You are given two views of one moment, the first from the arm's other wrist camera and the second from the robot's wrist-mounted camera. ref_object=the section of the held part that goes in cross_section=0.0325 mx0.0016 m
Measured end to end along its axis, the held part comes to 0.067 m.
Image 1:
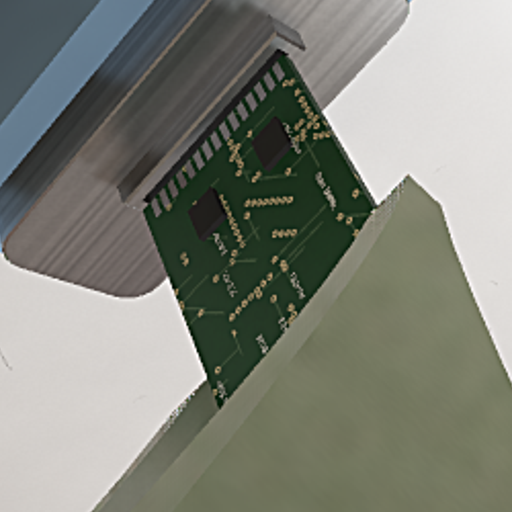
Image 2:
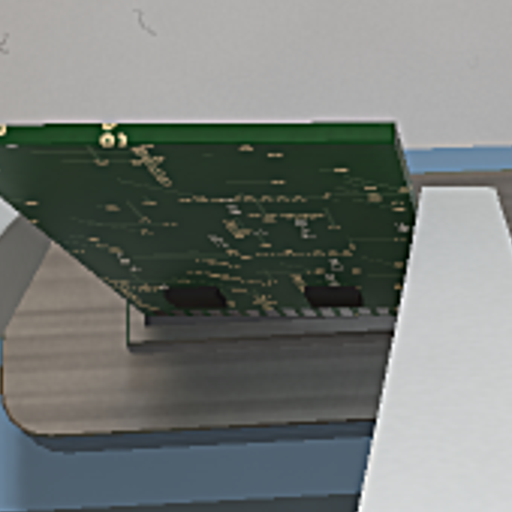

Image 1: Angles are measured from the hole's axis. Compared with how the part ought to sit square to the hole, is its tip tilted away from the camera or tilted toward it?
Away from the camera

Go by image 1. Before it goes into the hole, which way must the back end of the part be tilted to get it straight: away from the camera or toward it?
The back end must be tilted 5.2° away from the camera.

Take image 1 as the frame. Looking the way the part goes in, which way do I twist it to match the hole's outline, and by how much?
Counterclockwise, 3.5°

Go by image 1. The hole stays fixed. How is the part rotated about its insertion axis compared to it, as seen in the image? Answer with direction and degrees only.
clockwise 3.5 degrees

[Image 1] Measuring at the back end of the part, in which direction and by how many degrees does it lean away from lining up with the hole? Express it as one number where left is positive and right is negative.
-2.5°

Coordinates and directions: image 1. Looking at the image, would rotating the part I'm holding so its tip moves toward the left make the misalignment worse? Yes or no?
Yes
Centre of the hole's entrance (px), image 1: (213, 129)
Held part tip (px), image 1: (214, 135)
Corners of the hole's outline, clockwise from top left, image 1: (278, 48), (288, 54), (152, 205), (141, 200)
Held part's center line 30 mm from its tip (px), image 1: (277, 266)
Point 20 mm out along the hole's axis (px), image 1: (250, 223)
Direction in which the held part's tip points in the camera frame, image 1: [-0.42, -0.66, 0.62]
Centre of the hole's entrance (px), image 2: (296, 310)
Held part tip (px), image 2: (295, 308)
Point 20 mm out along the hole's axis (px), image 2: (286, 262)
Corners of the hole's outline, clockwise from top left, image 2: (143, 308), (446, 294), (447, 312), (143, 326)
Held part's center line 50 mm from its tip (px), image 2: (210, 193)
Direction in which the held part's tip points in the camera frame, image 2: [0.02, 0.24, 0.97]
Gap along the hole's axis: 2 mm
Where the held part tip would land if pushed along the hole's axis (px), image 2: (296, 312)
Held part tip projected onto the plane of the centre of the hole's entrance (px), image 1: (212, 128)

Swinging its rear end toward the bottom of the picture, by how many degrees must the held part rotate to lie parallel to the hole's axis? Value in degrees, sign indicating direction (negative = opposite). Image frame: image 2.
-3.1

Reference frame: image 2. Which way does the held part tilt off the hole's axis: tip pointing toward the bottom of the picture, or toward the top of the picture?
Up

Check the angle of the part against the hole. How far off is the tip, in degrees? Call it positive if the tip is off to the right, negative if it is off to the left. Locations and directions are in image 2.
+4.9°

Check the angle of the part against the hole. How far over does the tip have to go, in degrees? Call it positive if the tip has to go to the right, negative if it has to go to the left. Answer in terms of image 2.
-4.9°
